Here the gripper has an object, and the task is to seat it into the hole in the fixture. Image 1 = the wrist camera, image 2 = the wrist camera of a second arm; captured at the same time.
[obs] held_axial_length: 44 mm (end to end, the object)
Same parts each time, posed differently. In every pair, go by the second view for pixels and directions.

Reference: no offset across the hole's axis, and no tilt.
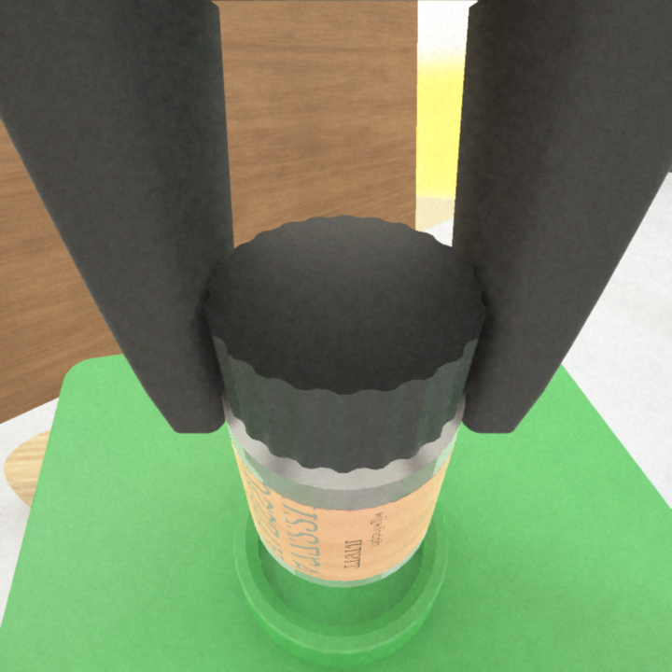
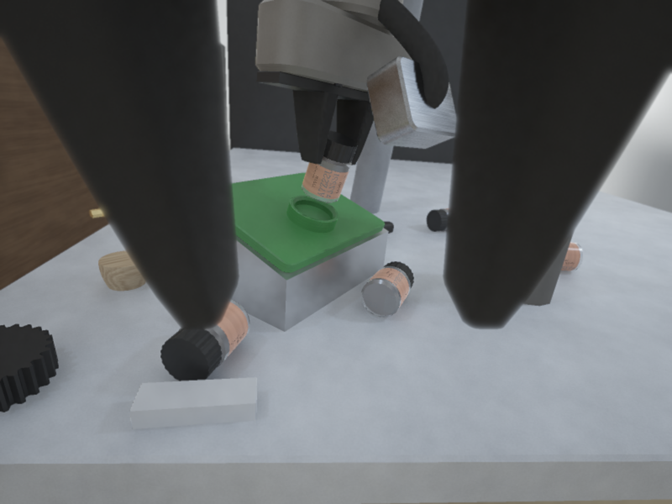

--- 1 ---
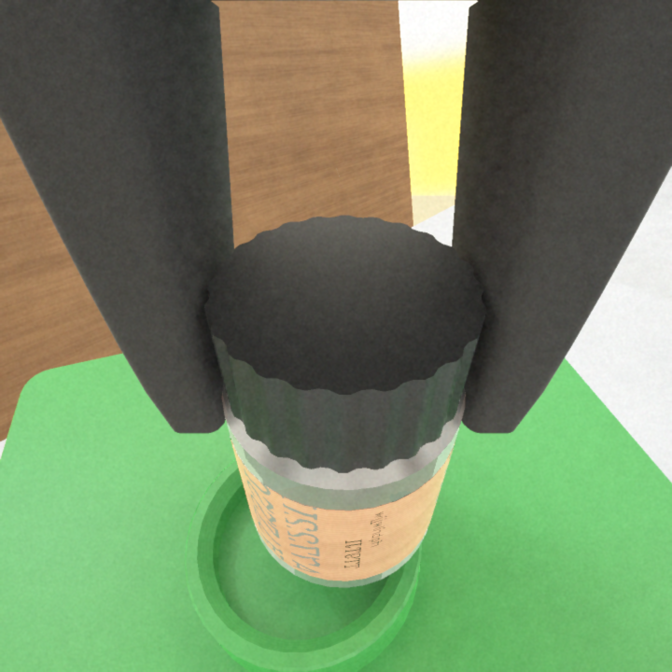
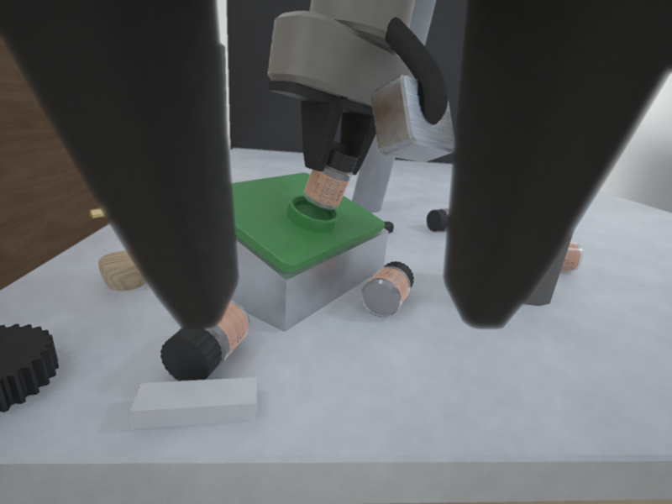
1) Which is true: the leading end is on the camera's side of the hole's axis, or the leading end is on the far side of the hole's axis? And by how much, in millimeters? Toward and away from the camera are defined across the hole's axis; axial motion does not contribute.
Far side, 7 mm
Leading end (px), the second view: (319, 201)
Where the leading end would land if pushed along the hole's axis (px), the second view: (318, 205)
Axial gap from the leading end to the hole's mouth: 3 mm

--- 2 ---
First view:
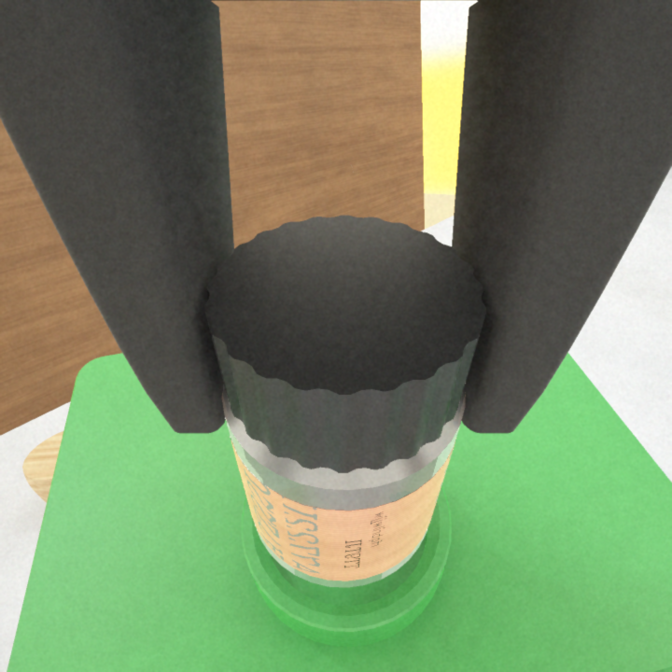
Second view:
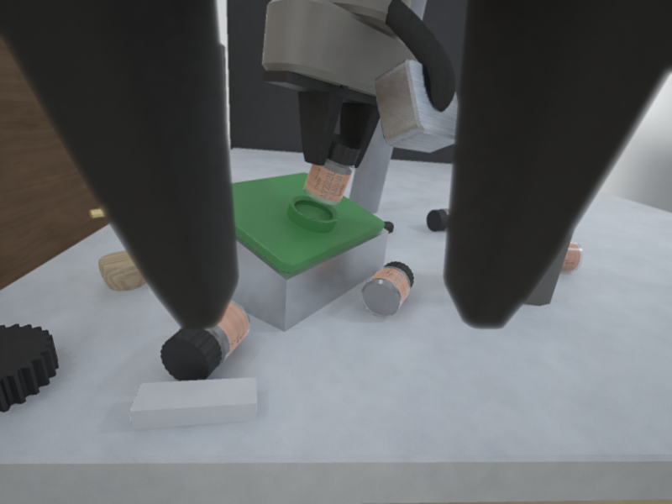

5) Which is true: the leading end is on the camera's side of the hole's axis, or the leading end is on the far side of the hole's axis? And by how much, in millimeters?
Camera's side, 2 mm
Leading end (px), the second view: (321, 197)
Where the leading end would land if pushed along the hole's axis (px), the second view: (316, 210)
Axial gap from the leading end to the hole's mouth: 11 mm

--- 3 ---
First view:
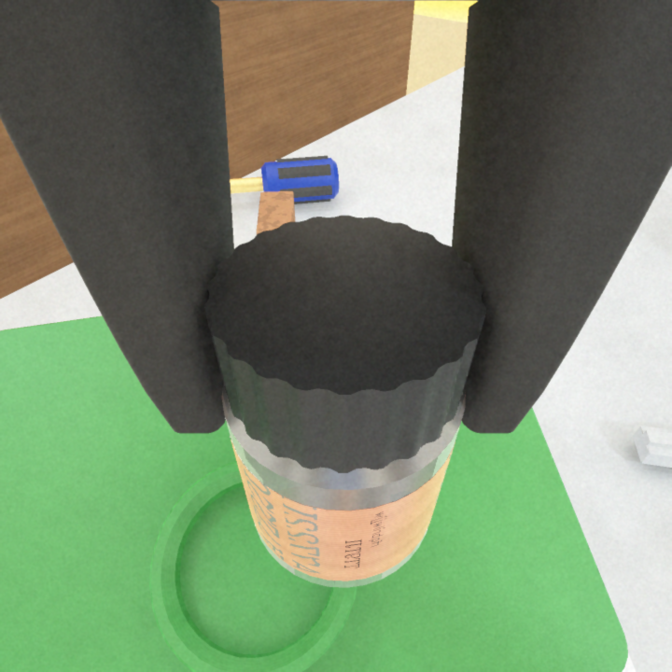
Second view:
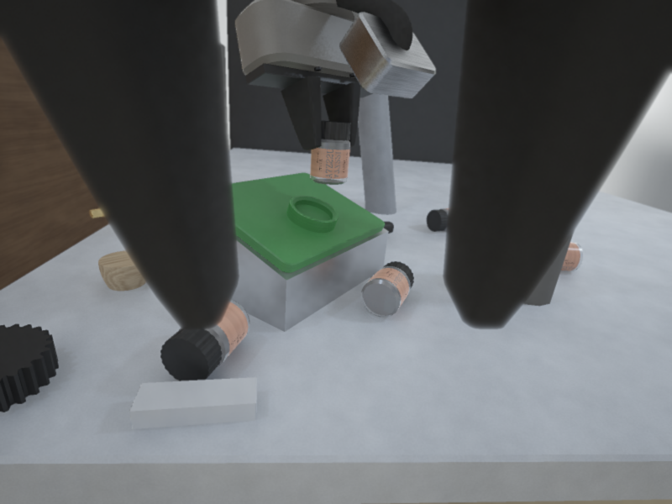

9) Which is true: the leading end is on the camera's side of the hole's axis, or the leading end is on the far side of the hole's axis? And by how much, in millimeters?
Far side, 17 mm
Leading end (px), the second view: (328, 181)
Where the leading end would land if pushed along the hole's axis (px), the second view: (321, 200)
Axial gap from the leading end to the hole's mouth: 17 mm
